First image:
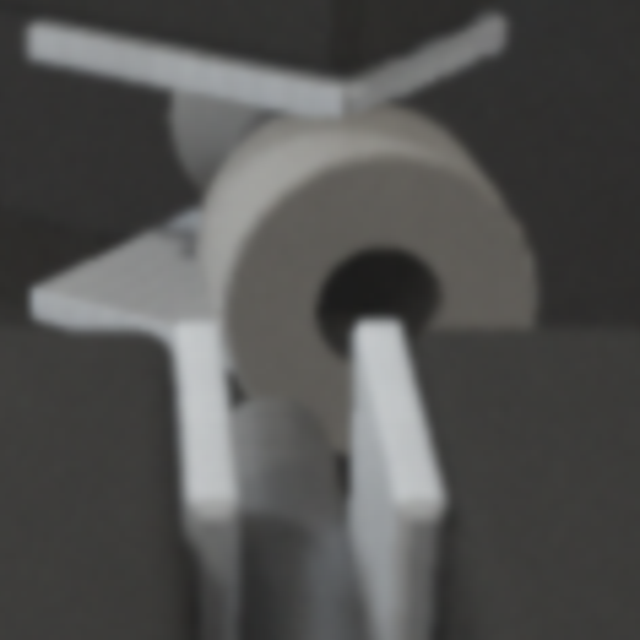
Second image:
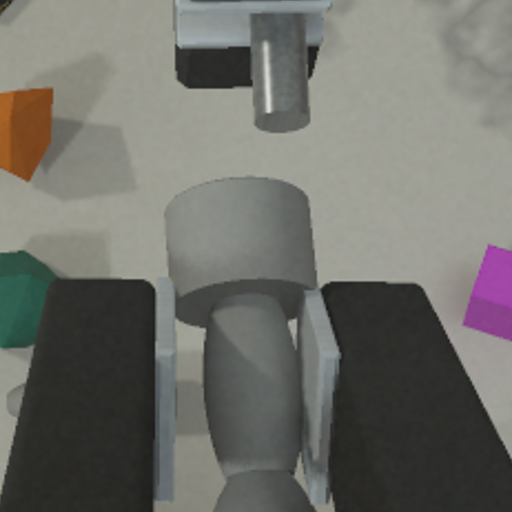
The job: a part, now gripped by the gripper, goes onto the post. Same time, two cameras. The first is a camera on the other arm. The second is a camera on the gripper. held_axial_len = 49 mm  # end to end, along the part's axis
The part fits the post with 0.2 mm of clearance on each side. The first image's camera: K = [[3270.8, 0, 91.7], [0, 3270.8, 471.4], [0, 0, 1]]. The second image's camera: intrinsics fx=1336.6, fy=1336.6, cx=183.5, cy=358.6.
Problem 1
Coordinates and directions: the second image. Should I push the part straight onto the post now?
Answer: Not yet. Swing the part's tail end 3° left and 4° away from the camera, pivoting on its leading end. Shift the part 5.3 mm right and 5.3 mm towards the camera. Then guide it straight on.
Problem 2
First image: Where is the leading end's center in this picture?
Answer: [380, 308]
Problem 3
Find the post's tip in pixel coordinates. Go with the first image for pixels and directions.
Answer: [270, 455]
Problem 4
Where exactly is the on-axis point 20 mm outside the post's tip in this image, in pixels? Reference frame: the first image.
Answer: [251, 315]
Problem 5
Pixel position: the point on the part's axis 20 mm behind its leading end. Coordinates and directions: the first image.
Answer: [322, 201]
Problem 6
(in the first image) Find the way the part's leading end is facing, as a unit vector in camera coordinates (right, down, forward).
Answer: [0.08, 0.34, -0.94]
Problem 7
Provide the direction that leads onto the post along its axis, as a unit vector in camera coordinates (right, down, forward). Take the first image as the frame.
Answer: [0.00, 0.38, -0.92]
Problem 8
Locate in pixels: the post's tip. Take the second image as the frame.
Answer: [282, 121]
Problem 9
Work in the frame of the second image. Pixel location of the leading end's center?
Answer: [236, 206]
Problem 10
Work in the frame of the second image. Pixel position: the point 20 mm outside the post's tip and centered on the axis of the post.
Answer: [290, 303]
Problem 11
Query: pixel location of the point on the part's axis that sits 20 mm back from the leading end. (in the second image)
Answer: [251, 382]
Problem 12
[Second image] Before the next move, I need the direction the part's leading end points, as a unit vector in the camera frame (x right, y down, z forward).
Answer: [-0.07, -0.95, 0.30]
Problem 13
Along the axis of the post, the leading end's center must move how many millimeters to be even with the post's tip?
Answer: 7.4 mm
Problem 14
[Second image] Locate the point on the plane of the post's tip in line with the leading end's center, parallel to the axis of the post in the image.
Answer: [233, 143]
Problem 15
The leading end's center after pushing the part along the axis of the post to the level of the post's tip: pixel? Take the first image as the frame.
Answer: [392, 361]
